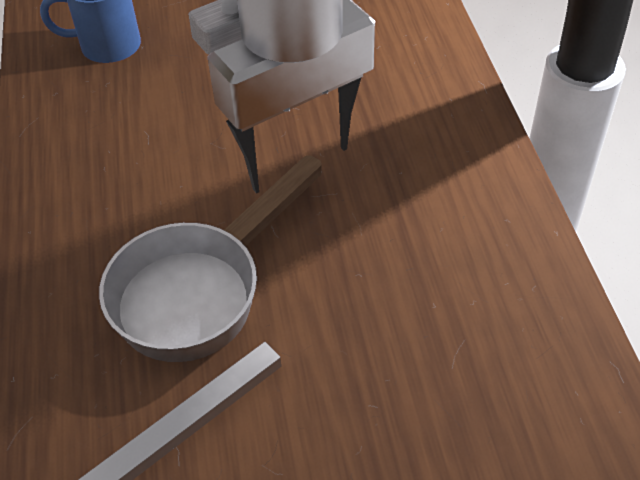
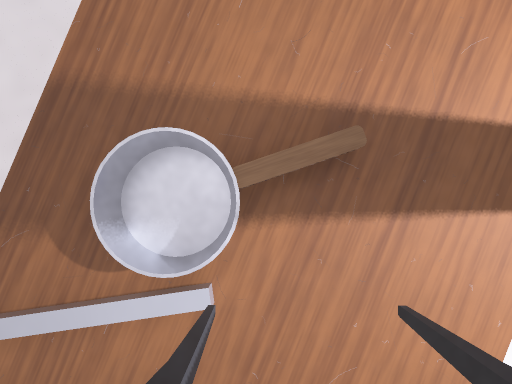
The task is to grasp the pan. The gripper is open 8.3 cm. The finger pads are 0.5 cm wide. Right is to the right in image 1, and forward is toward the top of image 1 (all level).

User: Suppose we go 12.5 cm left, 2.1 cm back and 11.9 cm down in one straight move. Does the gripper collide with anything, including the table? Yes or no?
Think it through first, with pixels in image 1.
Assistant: Path of the gripper's tip: (300, 170) to (171, 278)
Height above the table: 15.8 cm to 4.0 cm
Nothing is in the way.
Answer: No
